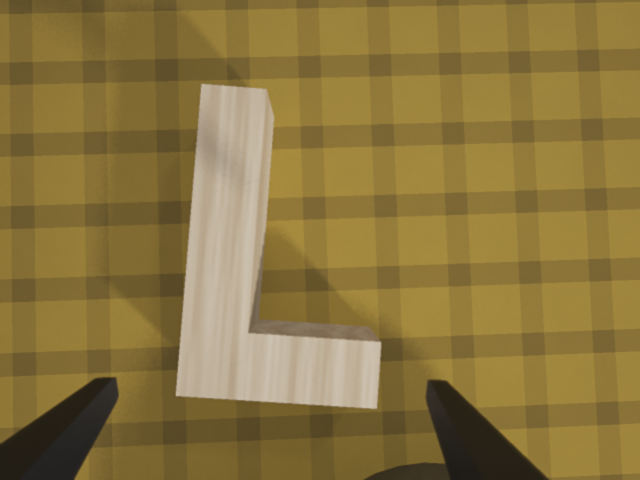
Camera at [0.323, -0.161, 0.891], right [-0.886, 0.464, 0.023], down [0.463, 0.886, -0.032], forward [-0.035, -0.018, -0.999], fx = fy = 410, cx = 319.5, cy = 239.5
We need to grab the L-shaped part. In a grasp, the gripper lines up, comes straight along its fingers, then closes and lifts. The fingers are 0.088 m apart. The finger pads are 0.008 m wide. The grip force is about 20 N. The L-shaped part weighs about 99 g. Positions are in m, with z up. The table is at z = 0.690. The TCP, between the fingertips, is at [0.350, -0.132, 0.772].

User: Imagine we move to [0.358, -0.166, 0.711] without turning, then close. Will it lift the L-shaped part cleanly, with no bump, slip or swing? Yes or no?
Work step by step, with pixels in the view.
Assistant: Open fingertips: [132, 280] and [335, 283]
Their height above the table: 0.021 m
Way in: clear.
The fingers overlap it by 0.016 m from their tips.
Width at the pads: 0.026 m
Once gripped, the pads press on it head-on.
Weight: about 99 g
Center of mass: [254, 276]
The pads can hold that.
Answer: Yes

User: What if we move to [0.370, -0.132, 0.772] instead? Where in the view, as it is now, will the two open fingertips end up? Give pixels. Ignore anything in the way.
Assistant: [54, 421] and [365, 422]

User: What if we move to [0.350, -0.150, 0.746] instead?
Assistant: [129, 316] and [381, 318]
